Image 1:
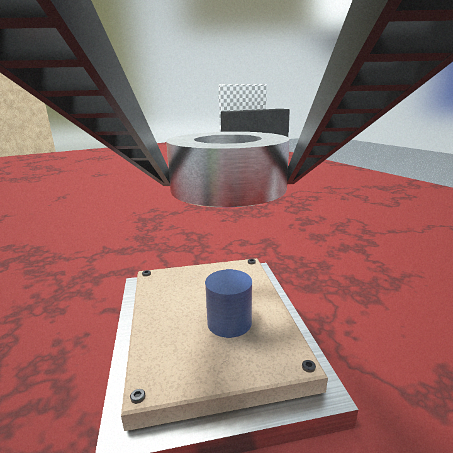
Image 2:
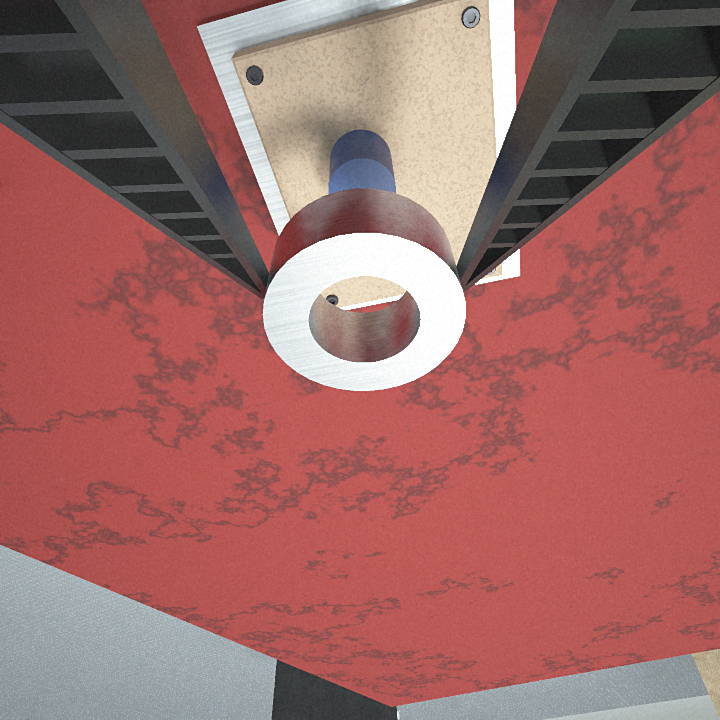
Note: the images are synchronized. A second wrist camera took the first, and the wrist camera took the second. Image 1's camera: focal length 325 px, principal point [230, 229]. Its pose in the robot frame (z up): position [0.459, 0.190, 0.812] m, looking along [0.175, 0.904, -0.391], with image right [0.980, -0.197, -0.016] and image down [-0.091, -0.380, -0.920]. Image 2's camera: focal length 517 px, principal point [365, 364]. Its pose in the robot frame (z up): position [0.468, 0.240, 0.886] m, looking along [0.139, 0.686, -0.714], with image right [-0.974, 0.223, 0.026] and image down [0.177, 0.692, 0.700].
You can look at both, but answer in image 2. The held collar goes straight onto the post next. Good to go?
Yes. It's lined up and straight, so push it straight on.
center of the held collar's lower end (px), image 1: [228, 188]
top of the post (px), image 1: [228, 281]
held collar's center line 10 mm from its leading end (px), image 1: [228, 163]
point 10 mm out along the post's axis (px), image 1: [228, 261]
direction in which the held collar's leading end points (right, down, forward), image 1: [0.02, 0.92, 0.39]
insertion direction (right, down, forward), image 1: [0.02, 0.92, 0.39]
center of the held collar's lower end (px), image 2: [362, 273]
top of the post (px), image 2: [362, 191]
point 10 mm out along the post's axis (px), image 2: [362, 207]
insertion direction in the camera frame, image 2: [-0.03, -0.70, 0.71]
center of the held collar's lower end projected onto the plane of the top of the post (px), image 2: [359, 196]
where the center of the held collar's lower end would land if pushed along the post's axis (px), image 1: [230, 279]

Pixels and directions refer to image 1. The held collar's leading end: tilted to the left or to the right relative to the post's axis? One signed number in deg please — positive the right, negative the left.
0

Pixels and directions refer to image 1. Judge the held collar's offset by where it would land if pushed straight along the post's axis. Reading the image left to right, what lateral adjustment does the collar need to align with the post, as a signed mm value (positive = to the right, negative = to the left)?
-1 mm
